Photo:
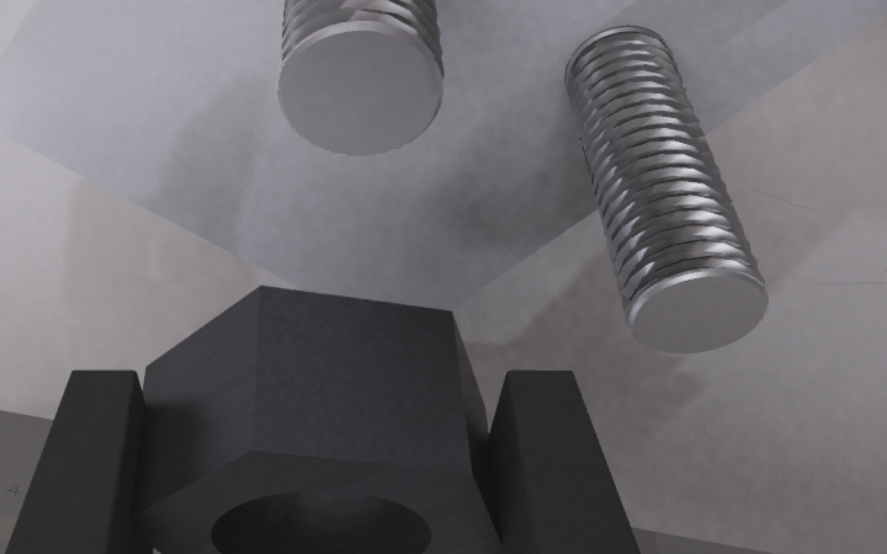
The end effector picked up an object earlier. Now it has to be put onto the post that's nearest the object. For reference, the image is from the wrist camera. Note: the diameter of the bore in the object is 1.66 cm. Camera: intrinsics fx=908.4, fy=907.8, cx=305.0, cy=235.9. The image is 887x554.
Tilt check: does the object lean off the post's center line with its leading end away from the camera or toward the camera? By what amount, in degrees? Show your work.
If it were straight, the object would be seen about 56° from end-on
It's seen about 58° from end-on
Its tail end leans 58 - 56 = 2° away from the camera, so its leading end points toward the camera
=> 2° toward
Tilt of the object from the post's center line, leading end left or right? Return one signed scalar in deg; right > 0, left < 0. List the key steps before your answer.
Leading end at [320, 384]
10 mm back along its center line: [320, 494]
If it were straight, that would be at [317, 491]
The difference has a component of 3.9 px right
At about 12.82 px/mm, that's 3.9 / 12.82 = 0.3 mm
Its tail end leans asin(0.3 / 10) = 2° that way, so its leading end points left
=> -2
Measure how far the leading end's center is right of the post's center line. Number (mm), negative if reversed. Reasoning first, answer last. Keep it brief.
Leading end at [320, 384], post at [360, 97]
Gap along the axis ≈ 23.2 mm
Pushed straight on, it lands at [326, 195]
Its miss has a component of 31.9 px left
Scale that way ≈ 10.24 px/mm
Offset = 31.9 / 10.24 = 3.1 mm
=> -3.1
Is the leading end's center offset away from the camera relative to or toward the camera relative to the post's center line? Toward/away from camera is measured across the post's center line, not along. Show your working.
Leading end at [320, 384], post at [360, 97]
Gap along the axis ≈ 23.2 mm
Pushed straight on, it lands at [326, 195]
Its miss has a component of 98.5 px away from the camera
Scale that way ≈ 7.73 px/mm
Offset = 98.5 / 7.73 = 12.7 mm
=> away
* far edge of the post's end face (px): [358, 155]
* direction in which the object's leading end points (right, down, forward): [0.01, -0.76, 0.65]
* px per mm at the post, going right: 10.8
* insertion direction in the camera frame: [0.04, -0.73, 0.68]
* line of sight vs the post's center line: 38°
